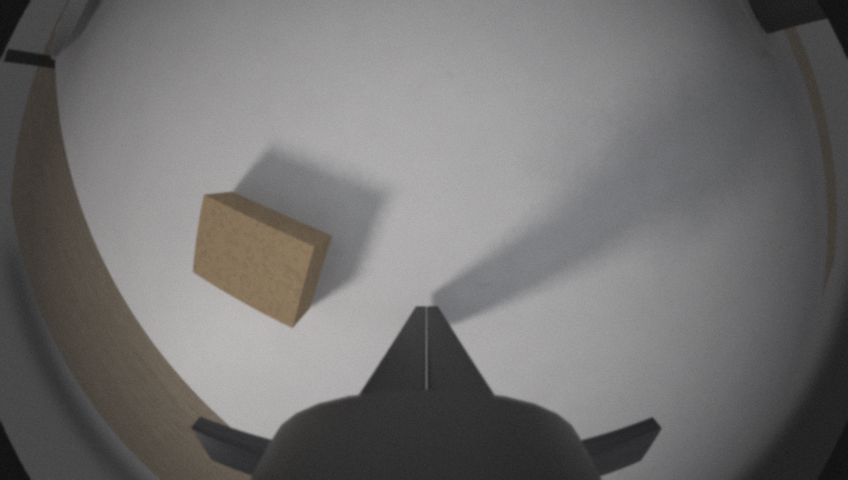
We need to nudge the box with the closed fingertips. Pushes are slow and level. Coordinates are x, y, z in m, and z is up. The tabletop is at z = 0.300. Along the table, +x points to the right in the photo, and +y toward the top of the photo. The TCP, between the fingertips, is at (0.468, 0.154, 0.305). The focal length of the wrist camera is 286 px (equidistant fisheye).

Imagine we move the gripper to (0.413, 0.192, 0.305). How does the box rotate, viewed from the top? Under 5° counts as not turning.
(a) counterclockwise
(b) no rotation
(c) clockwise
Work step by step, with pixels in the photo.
The push goes from (426, 321) to (310, 244).
In the photo, it goes mostly left.
The center of mass is at (256, 254). Projected to the push's height, it's at (263, 251).
The push's line passes above the center of mass.
Pushing left, above the center of mass, turns it counterclockwise.
Answer: a
